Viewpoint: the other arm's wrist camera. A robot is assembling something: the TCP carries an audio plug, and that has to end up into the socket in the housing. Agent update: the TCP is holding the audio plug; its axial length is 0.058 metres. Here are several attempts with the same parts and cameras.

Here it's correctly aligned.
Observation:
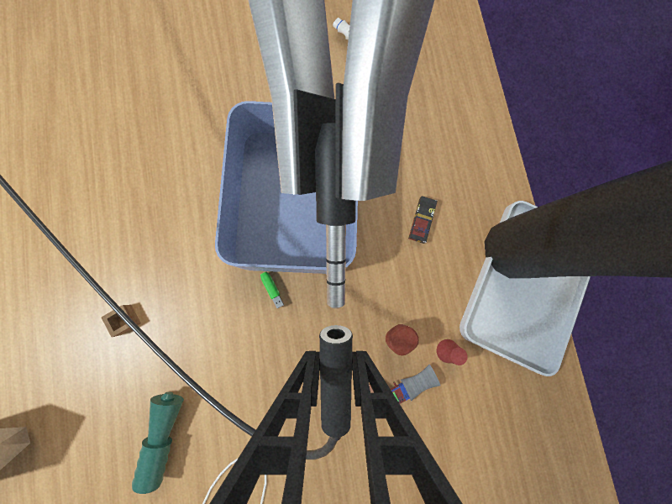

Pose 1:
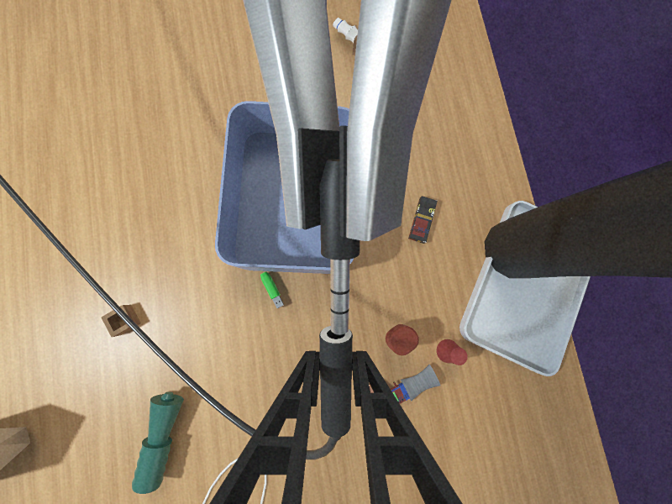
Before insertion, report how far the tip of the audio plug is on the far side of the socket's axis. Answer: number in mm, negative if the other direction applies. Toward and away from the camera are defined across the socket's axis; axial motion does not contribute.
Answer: -1
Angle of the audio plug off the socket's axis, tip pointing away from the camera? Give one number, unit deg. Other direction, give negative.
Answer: +3
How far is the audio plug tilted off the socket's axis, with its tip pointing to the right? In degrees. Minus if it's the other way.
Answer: 0

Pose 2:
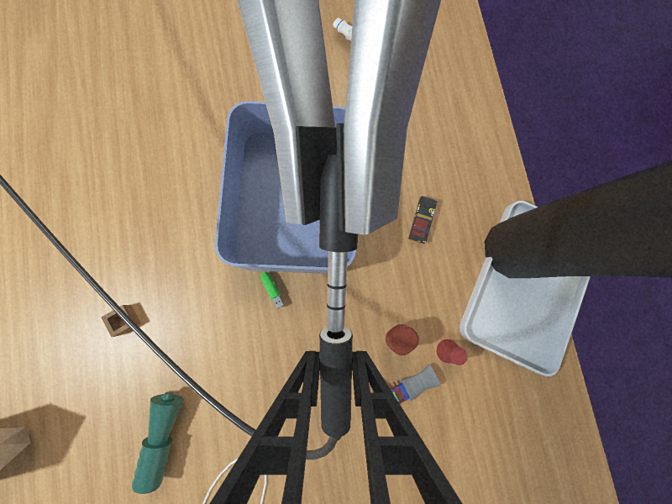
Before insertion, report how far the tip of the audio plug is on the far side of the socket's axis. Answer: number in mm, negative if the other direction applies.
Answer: -2
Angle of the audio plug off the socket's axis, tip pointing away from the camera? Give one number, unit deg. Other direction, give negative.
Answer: -2
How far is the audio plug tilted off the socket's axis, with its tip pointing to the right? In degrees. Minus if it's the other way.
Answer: -2

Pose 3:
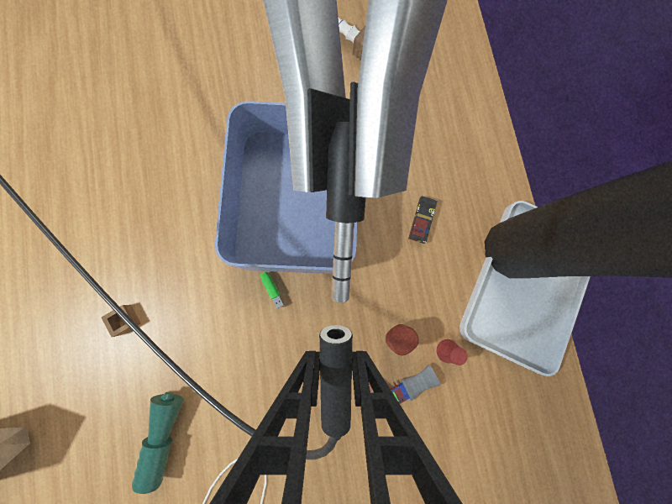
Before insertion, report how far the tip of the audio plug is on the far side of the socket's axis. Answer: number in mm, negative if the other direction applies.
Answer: +3
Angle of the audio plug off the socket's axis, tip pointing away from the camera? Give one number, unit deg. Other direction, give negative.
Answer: +2
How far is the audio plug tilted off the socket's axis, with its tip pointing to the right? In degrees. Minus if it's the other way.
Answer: -3

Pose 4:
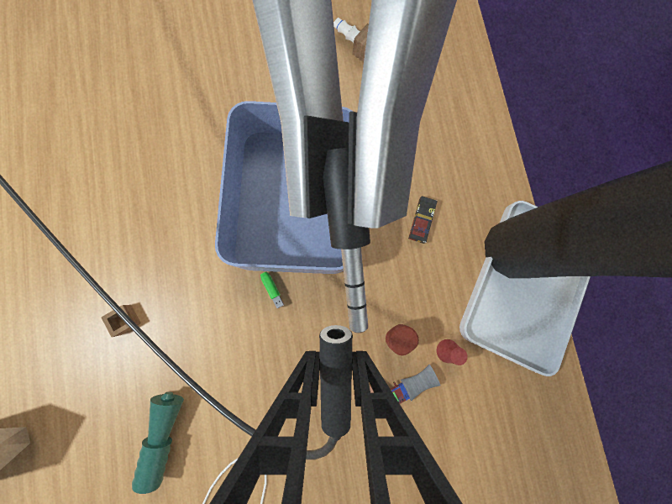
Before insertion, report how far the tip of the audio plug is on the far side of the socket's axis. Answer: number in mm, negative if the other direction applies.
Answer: -5
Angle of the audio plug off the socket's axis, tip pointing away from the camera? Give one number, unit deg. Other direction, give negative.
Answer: -3
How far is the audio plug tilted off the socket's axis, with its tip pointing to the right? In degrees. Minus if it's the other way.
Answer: +6

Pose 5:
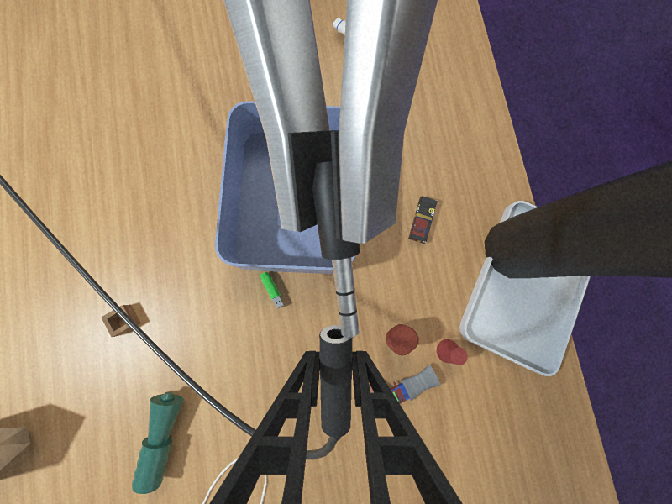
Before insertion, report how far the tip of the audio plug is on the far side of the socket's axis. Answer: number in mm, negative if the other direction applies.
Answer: -3
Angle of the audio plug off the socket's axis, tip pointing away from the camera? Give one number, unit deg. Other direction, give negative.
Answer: -1
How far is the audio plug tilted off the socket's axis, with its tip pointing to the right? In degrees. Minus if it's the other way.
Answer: +7

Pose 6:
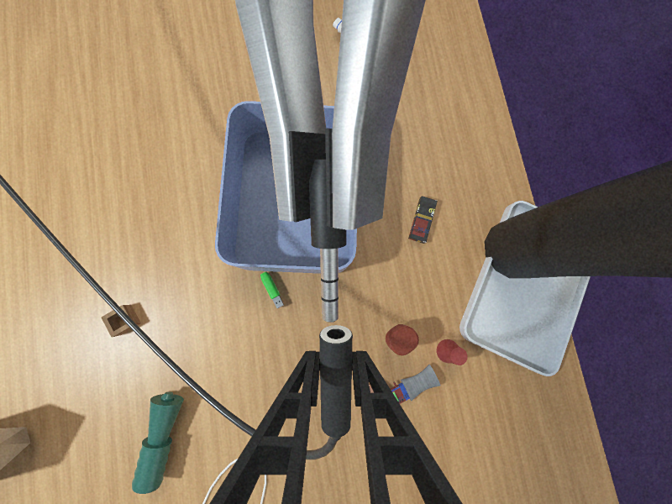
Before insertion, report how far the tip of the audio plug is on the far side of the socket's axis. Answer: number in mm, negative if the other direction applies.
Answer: +7
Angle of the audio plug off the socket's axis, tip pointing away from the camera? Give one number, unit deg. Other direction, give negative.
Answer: 0
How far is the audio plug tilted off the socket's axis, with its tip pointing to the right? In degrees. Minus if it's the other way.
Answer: +1

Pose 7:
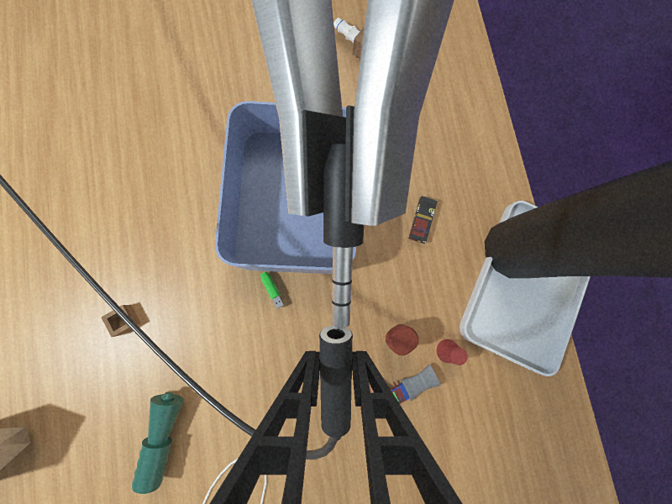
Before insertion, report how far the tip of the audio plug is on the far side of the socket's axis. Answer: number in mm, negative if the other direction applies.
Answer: -4
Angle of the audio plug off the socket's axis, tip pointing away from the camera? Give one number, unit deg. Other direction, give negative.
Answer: +1
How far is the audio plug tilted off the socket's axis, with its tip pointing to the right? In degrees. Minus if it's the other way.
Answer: -1
